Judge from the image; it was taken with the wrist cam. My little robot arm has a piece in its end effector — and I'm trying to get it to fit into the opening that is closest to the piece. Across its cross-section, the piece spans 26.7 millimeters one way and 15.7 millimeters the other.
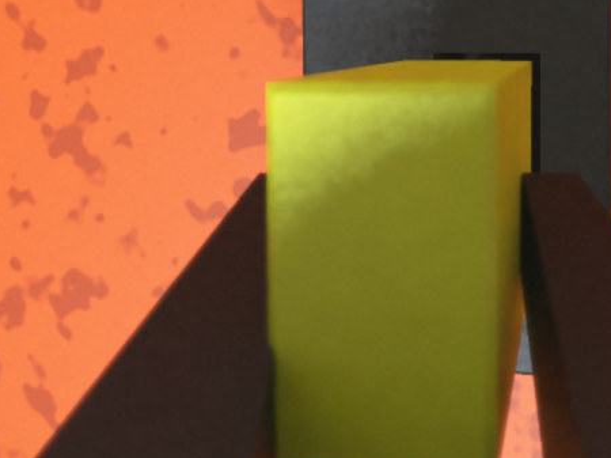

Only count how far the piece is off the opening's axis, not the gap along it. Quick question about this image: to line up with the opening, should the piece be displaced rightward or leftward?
It should be displaced leftward.
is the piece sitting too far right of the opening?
yes
